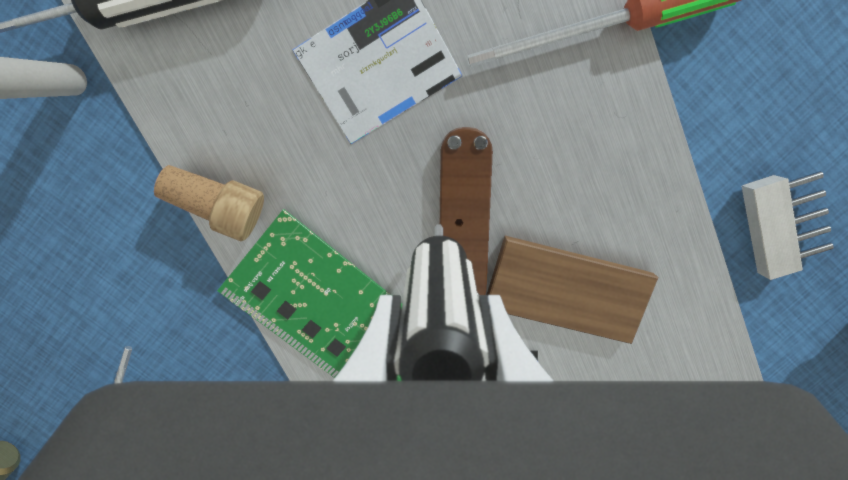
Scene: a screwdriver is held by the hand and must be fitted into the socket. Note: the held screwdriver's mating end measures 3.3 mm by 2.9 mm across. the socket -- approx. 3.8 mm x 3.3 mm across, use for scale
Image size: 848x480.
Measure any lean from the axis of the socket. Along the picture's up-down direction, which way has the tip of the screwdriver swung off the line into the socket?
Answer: Upward

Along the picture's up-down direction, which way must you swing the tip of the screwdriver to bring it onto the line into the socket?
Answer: Downward

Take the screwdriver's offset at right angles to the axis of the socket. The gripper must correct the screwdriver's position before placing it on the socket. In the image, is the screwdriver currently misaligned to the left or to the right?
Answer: To the left

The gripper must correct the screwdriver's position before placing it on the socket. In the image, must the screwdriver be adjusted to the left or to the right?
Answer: To the right

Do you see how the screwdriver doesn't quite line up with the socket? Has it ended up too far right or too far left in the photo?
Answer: It's ended up too far left.
